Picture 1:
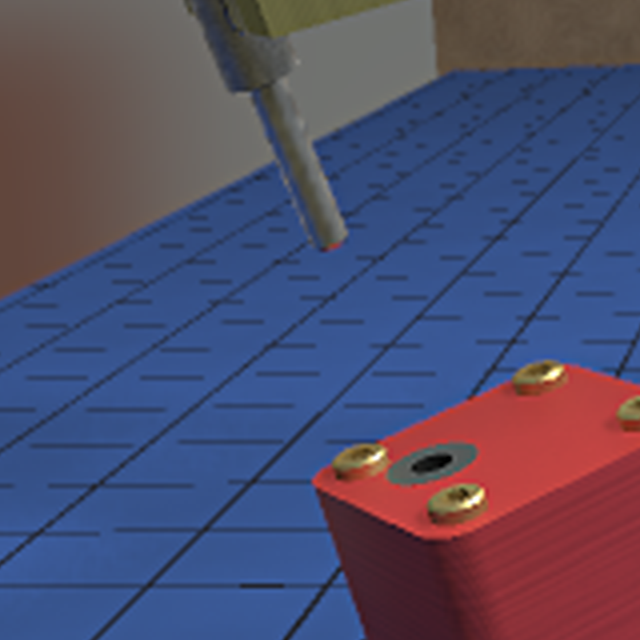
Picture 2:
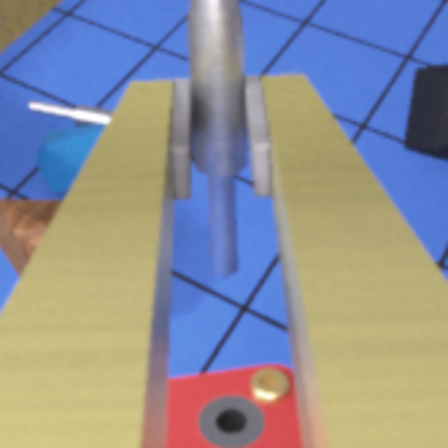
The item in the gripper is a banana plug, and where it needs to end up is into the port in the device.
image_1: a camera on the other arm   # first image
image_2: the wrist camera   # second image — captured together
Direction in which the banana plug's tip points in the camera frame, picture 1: [0.30, 0.81, 0.50]
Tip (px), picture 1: (332, 245)
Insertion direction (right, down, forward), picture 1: [0.23, 0.84, 0.49]
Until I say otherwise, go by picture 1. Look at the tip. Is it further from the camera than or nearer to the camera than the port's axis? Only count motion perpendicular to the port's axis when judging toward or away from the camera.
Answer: Nearer
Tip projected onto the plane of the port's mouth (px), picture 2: (231, 405)
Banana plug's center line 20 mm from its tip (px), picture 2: (220, 151)
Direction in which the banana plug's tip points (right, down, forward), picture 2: [0.05, 0.95, 0.30]
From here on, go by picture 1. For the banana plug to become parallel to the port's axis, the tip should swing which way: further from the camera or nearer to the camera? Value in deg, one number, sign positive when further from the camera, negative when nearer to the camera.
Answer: -1
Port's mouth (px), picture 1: (432, 463)
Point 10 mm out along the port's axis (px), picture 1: (405, 379)
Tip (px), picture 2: (225, 272)
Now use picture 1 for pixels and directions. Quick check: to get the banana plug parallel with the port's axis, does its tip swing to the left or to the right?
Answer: Left
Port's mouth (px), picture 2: (231, 421)
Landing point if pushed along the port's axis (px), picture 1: (404, 474)
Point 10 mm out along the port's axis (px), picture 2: (229, 372)
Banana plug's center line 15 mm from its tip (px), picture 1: (274, 106)
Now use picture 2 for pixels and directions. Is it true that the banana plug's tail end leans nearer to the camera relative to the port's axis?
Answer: No
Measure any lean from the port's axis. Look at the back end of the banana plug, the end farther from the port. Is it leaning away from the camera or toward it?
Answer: Away
